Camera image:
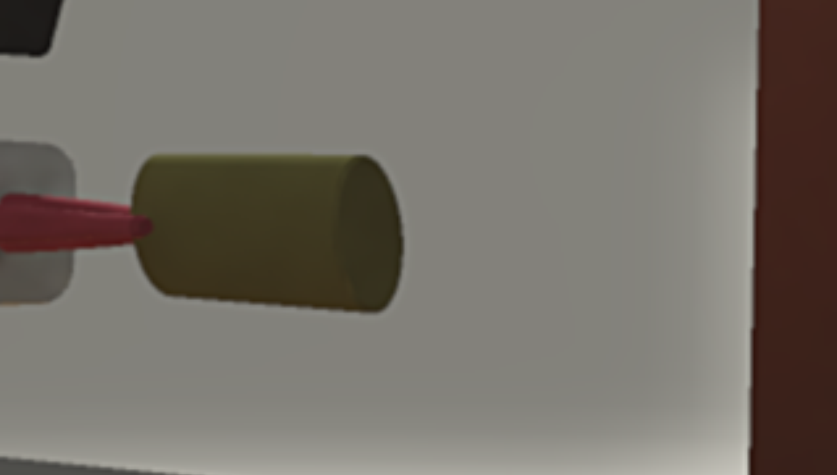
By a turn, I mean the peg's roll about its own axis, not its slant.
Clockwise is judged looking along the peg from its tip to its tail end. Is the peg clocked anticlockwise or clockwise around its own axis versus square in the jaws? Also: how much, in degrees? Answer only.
Anticlockwise, 13°

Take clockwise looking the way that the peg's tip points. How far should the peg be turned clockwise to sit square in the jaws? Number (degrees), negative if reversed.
-13

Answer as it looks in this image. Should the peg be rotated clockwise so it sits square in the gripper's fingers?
Yes
